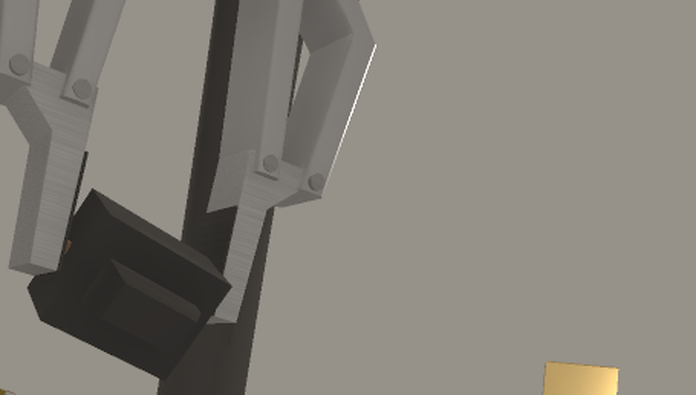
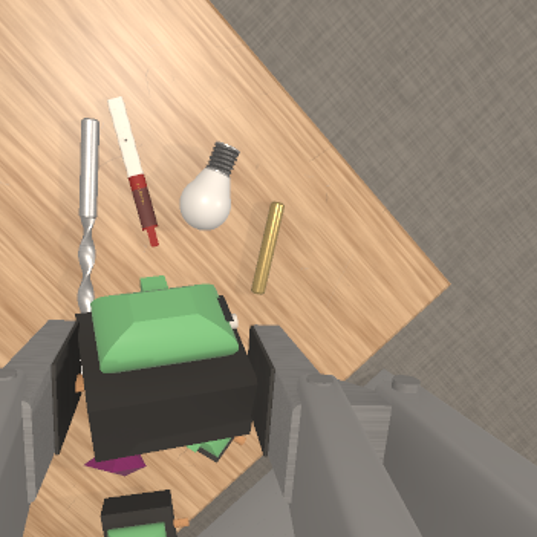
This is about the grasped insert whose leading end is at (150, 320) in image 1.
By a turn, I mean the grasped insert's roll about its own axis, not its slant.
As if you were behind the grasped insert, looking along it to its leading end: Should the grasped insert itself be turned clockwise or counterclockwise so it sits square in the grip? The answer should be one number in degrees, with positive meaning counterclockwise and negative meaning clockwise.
-12

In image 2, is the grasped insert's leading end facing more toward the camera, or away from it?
Away

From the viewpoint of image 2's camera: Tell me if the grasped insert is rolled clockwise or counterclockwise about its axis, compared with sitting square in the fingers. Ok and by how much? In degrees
Counterclockwise, 12°
